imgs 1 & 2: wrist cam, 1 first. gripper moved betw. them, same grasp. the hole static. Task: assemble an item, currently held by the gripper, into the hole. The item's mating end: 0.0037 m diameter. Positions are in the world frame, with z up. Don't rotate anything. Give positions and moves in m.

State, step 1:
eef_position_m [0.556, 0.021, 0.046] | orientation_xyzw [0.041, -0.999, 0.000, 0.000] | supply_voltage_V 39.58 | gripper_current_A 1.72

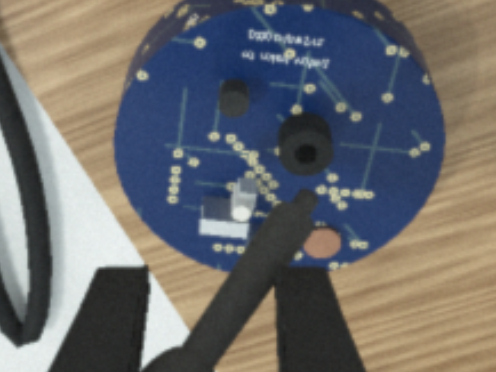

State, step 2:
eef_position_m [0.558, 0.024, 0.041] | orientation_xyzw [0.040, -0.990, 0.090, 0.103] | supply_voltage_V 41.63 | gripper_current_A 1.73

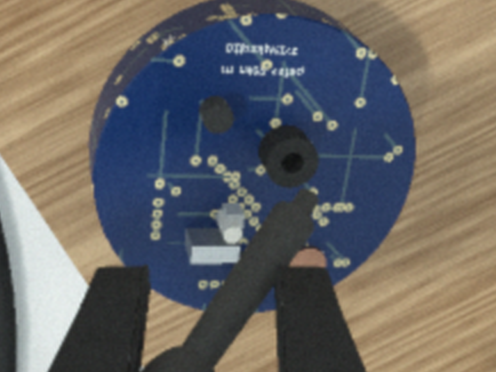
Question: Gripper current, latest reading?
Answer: 1.73 A
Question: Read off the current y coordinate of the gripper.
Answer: 0.024 m
